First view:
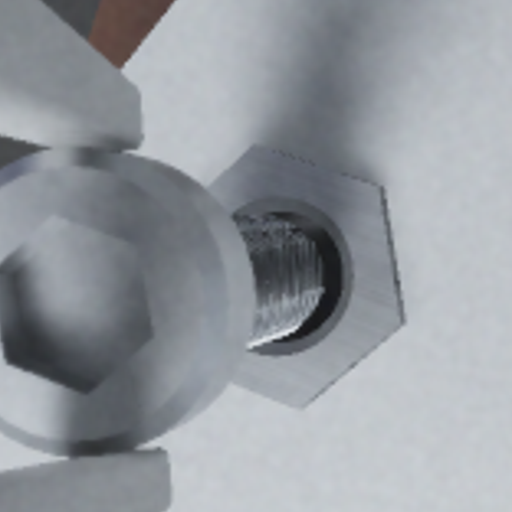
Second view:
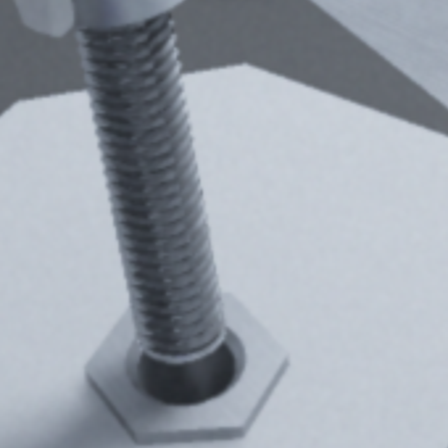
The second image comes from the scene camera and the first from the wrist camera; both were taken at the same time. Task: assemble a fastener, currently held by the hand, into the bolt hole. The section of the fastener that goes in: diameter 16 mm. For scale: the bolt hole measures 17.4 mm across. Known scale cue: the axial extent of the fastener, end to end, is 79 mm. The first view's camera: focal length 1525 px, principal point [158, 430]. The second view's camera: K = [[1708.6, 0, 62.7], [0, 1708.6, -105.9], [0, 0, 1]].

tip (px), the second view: [181, 334]
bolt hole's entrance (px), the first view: [275, 276]
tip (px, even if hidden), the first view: [264, 277]
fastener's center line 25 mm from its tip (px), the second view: [159, 214]
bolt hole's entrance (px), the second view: [185, 359]
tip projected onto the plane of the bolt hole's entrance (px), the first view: [278, 278]
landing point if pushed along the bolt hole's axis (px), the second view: [184, 358]
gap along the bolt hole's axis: 5.7 mm
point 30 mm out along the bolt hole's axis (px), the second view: [169, 230]
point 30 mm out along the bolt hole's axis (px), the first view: [193, 268]
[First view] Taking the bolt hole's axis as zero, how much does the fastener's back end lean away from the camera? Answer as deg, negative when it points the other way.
-7.7
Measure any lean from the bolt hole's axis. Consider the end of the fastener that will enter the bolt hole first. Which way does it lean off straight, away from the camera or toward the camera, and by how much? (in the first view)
Away from the camera, 7.7°
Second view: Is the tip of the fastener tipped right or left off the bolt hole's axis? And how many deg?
3.0° right
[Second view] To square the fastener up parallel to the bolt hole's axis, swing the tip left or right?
left
